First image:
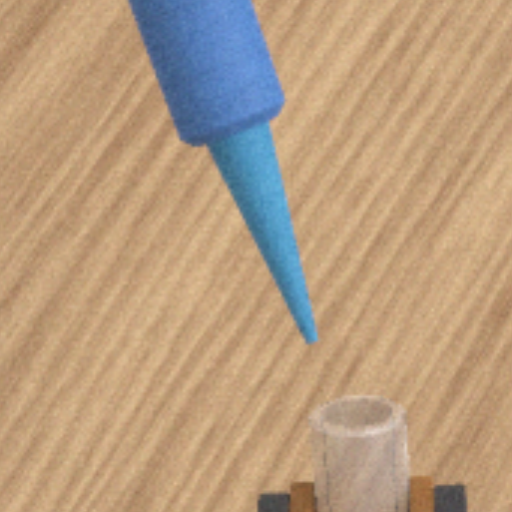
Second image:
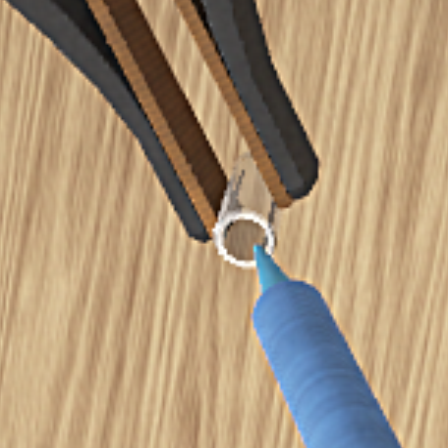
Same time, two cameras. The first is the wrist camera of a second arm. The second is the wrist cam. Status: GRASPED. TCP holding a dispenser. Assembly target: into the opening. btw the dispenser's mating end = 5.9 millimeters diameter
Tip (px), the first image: [312, 341]
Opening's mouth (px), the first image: [356, 412]
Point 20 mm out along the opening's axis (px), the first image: [342, 201]
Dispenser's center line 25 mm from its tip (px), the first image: [213, 67]
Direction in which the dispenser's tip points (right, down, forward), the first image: [0.34, 0.88, 0.34]
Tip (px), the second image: [257, 248]
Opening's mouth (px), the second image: [244, 240]
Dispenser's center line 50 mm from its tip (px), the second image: [345, 431]
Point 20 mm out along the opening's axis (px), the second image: [228, 304]
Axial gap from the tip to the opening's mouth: 8 mm
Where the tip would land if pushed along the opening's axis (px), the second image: [263, 224]
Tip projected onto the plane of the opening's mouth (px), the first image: [318, 419]
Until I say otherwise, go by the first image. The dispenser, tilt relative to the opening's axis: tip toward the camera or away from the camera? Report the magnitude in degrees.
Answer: Toward, 9 deg
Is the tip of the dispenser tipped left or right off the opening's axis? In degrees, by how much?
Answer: Right, 15 deg
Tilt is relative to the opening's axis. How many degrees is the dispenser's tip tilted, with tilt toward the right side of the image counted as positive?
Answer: 15°
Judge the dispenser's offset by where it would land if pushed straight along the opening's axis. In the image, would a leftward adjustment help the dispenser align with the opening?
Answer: No
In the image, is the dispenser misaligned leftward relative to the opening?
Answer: Yes
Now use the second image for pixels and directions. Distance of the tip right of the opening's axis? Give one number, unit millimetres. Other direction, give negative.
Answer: 2
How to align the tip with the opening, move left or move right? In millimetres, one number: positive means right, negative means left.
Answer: -2
